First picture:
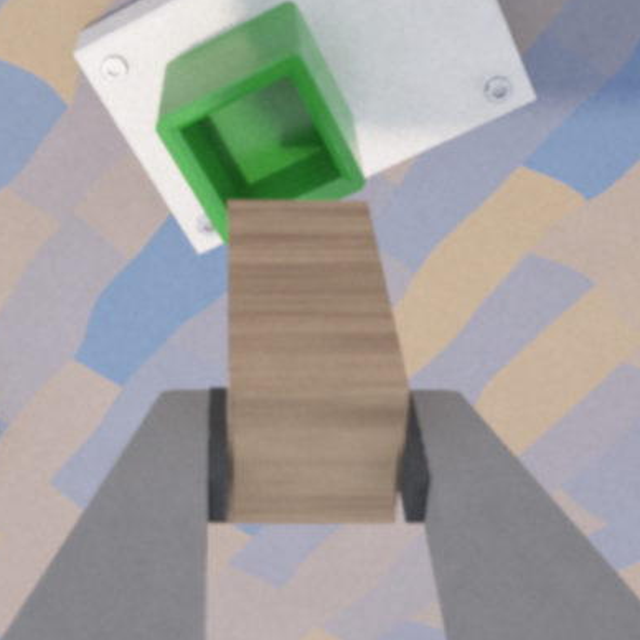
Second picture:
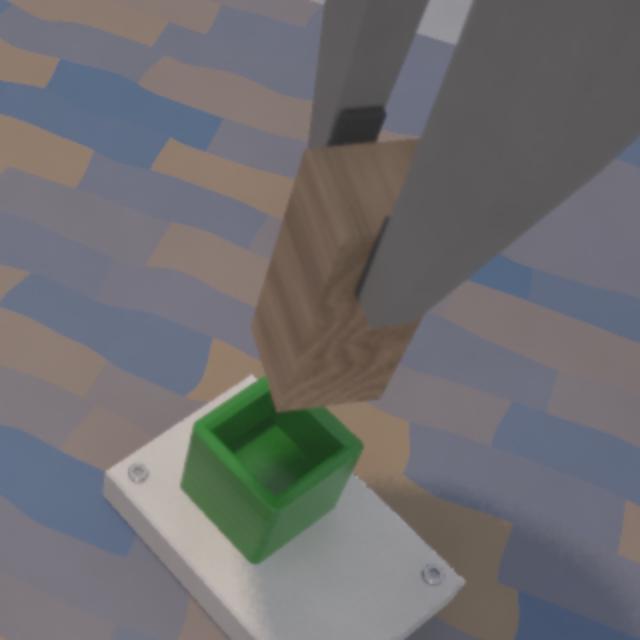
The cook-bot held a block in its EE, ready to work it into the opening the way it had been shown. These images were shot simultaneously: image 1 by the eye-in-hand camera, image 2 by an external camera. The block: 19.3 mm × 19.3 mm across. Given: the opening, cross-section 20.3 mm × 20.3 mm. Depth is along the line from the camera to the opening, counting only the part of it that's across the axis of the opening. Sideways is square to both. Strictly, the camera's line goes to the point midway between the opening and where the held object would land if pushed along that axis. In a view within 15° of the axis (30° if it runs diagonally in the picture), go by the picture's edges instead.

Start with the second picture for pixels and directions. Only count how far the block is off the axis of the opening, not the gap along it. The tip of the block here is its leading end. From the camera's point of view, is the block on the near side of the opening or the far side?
The near side.
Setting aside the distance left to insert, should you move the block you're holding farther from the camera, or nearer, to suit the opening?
Farther
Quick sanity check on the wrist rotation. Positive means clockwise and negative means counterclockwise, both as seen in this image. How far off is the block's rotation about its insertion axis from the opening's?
28°
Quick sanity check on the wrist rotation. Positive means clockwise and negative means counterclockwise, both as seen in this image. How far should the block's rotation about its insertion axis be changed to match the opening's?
-28°
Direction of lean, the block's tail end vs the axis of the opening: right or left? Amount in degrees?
1 deg right
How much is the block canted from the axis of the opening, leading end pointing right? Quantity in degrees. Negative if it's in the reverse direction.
-1
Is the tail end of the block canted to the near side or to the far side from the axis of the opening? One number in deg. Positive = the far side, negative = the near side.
0
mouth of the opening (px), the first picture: x=261, y=156
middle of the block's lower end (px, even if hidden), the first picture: x=295, y=259
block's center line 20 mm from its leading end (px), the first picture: x=302, y=336
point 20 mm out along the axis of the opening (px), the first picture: x=263, y=214
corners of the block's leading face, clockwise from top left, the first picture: x=232, y=203, x=361, y=203, x=353, y=312, x=232, y=312
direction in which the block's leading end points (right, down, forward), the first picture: [0.00, -0.56, 0.83]
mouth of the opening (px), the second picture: x=278, y=435
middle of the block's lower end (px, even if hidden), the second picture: x=313, y=364
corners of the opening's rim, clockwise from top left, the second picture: x=210, y=427, x=280, y=380, x=346, y=443, x=276, y=494
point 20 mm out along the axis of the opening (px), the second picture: x=297, y=381
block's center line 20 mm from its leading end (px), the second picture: x=341, y=295
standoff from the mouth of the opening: 32.1 mm
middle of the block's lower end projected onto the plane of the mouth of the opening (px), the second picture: x=280, y=453
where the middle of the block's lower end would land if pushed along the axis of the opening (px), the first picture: x=288, y=161
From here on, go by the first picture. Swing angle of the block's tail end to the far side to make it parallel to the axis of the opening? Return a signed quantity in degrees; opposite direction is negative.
+1
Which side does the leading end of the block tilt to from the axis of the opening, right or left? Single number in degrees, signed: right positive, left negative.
-1
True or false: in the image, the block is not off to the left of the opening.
True
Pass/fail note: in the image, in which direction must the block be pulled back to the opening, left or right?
Left
